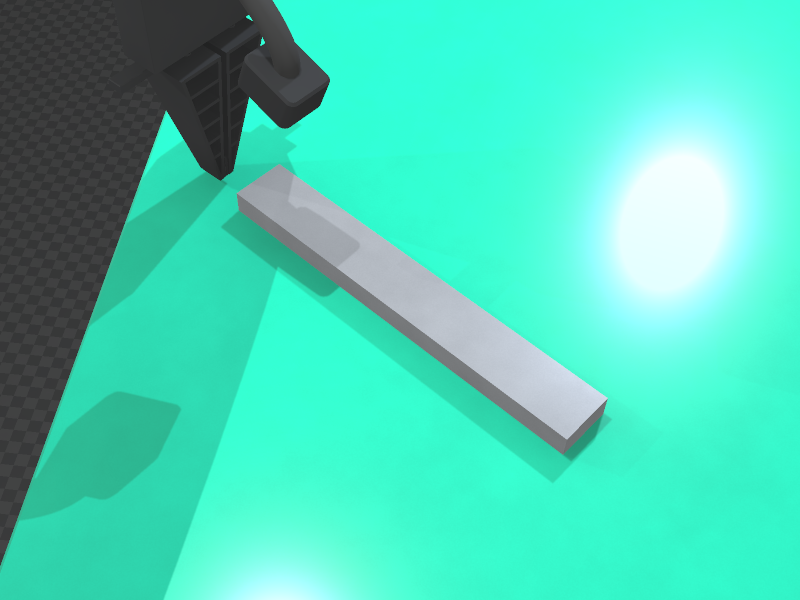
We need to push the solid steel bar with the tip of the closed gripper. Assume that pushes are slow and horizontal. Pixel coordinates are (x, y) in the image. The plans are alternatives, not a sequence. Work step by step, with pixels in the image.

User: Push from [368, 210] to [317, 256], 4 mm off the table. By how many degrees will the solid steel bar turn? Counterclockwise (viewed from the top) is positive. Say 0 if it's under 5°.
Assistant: Center of mass: [408, 296]
Looking along the push, its line passes 63 mm right of the center of mass.
Pushing on the right turns it counterclockwise.
Answer: 16

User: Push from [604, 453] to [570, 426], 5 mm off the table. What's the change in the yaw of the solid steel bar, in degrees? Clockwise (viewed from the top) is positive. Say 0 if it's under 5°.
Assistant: Center of mass: [408, 296]
The line of the push goes through the center of mass.
That leaves almost no lever to turn it.
Answer: 0

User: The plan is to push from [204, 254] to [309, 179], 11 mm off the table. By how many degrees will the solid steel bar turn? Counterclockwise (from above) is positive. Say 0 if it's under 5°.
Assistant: Center of mass: [408, 296]
Looking along the push, its line passes 107 mm left of the center of mass.
Pushing on the left turns it clockwise.
Answer: -18

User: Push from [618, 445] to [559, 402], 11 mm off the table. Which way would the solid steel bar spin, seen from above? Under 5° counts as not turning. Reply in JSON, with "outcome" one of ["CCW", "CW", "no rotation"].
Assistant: Center of mass: [408, 296]
The line of the push goes through the center of mass.
That leaves almost no lever to turn it.
Answer: {"outcome": "no rotation"}

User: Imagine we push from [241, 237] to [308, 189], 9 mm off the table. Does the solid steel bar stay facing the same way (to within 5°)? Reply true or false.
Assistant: Center of mass: [408, 296]
Looking along the push, its line passes 103 mm left of the center of mass.
Pushing on the left turns it clockwise.
Answer: false

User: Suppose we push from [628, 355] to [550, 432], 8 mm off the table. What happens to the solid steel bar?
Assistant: Center of mass: [408, 296]
Looking along the push, its line passes 117 mm left of the center of mass.
Pushing on the left turns it clockwise.
Answer: It slides, and turns clockwise by about 15° (seen from above).

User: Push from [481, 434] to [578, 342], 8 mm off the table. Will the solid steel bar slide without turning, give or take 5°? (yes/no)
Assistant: Center of mass: [408, 296]
Looking along the push, its line passes 91 mm right of the center of mass.
Pushing on the right turns it counterclockwise.
Answer: no

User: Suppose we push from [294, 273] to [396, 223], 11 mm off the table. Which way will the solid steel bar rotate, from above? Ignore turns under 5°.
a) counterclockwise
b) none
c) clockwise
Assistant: Center of mass: [408, 296]
Looking along the push, its line passes 49 mm left of the center of mass.
Pushing on the left turns it clockwise.
Answer: c
